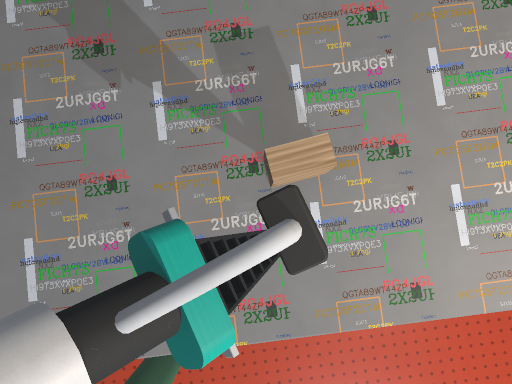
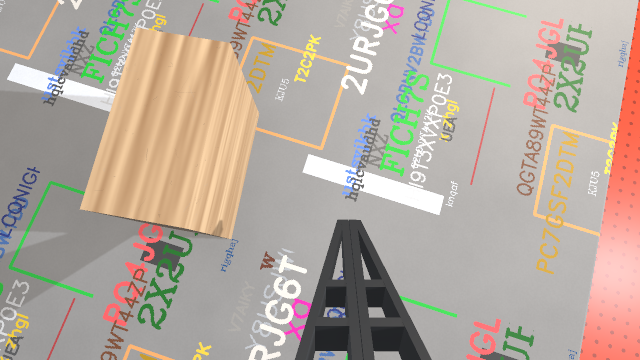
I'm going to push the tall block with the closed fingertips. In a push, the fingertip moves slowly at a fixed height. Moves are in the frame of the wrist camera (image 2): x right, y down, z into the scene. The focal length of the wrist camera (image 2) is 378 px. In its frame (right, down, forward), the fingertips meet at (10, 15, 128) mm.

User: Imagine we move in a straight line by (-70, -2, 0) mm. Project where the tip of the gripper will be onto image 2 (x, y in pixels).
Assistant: (142, 219)

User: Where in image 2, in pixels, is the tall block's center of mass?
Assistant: (191, 150)

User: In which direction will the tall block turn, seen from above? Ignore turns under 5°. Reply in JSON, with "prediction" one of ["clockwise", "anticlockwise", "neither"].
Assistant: {"prediction": "clockwise"}

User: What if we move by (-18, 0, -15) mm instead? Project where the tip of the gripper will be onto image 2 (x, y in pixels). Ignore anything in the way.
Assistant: (290, 231)

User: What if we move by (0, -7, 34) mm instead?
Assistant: (342, 199)
